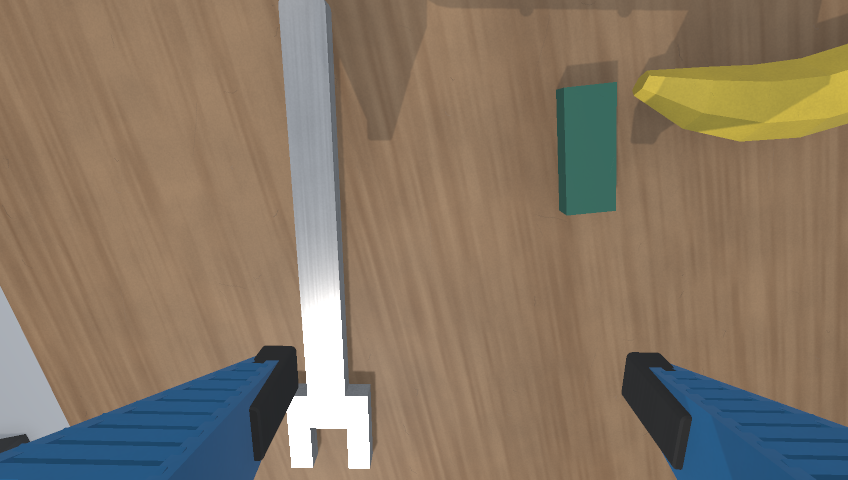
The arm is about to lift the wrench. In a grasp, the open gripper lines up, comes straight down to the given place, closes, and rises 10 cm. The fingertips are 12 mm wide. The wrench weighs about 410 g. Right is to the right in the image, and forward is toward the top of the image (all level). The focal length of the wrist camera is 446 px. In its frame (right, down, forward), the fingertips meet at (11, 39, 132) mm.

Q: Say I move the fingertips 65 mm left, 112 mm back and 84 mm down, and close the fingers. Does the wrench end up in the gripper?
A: No

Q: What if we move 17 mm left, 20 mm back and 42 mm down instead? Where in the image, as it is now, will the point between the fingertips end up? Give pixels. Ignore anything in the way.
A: (409, 359)
